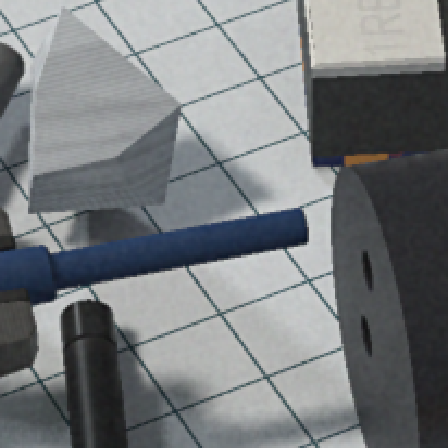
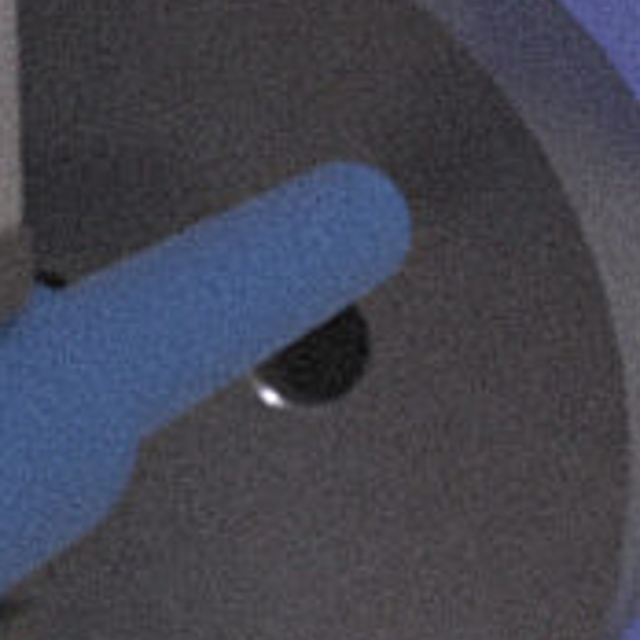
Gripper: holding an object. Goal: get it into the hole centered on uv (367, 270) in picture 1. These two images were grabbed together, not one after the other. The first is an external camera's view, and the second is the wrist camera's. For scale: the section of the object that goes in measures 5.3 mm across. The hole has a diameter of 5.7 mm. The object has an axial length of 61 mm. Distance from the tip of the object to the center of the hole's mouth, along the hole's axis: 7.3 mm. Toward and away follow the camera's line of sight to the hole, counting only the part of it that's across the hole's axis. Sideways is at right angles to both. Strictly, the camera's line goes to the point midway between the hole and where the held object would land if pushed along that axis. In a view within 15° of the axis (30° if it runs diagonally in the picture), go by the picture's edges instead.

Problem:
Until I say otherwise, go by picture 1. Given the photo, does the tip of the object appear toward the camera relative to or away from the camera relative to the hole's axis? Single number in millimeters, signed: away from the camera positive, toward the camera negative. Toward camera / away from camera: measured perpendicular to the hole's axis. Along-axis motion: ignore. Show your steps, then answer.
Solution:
Picture 1: tip at [304, 225], hole at [367, 270]
Picture 2: tip at [350, 224], hole at [303, 342]
Let g be the gap along the axis, d the offset away from picture 1's camera, and s the offset downward in picture 1
s ≈ -7.6 mm
In picture 1 it looks 7.4 mm out along the axis: 0.98 g + 0.18 d = 7.4
In picture 2 it looks -3.0 mm across the axis (down is positive): -0.98 d + 0.22 s = -3.0
Solving: g = 7.3 mm, d = 1.4 mm
Answer: 1.4

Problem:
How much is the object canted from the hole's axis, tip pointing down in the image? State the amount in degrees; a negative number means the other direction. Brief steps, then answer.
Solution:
Tip at [304, 225]
30 mm back along its center line: [91, 265]
If it were straight, that would be at [91, 261]
The difference has a component of 3.2 px down in the image
At about 7.26 px/mm, that's 3.2 / 7.26 = 0.4 mm
Its tail end leans asin(0.4 / 30) = 1° that way, so its tip points up in the image
Answer: -1

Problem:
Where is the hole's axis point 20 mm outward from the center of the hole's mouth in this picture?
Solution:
[225, 295]

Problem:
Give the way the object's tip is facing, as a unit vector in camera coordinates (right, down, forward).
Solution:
[0.98, -0.19, 0.06]

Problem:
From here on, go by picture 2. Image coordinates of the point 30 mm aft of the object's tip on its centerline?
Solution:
[85, 373]

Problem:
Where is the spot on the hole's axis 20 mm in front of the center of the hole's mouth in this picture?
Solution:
[152, 440]

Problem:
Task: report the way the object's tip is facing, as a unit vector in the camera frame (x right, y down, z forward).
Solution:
[0.37, -0.01, 0.93]

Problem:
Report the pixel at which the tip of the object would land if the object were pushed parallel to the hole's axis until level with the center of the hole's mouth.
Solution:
[395, 200]

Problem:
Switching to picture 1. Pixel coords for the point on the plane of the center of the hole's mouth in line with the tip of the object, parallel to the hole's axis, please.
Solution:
[356, 216]

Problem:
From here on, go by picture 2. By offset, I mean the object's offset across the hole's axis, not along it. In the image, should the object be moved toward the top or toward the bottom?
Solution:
Bottom
